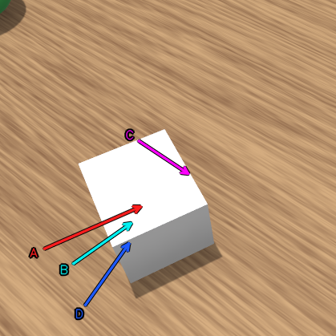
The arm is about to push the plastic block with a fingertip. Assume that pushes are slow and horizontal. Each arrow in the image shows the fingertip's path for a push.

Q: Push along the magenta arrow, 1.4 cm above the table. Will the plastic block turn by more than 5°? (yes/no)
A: yes

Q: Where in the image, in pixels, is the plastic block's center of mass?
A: (148, 204)

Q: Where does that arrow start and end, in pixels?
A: From (138, 140) to (188, 173)
